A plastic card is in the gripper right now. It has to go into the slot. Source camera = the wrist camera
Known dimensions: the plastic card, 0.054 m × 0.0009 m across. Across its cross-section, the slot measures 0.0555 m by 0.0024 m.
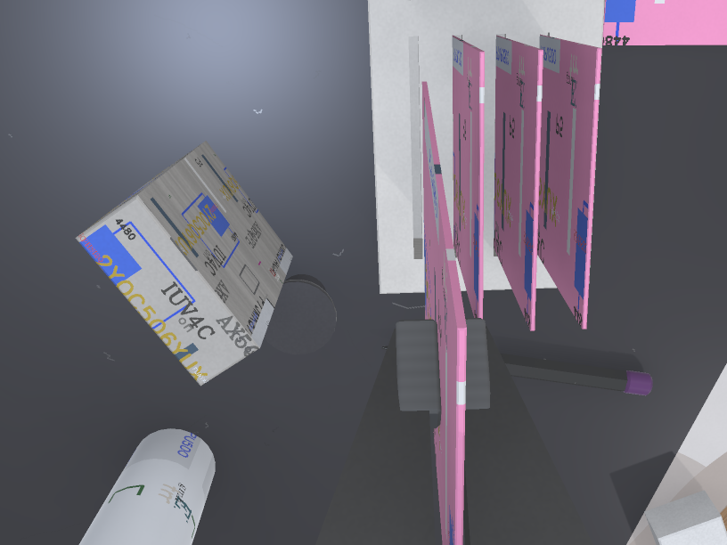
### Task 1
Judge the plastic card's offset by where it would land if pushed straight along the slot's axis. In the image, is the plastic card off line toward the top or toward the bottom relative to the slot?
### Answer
Toward the bottom

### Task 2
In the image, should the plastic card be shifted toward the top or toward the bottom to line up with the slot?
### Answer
Toward the top

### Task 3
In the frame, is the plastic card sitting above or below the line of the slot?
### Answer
Below

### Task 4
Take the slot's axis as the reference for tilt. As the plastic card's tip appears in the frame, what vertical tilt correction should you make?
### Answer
Tip tilted down

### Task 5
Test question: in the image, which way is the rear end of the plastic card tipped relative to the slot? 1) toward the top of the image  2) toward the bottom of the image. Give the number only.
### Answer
2
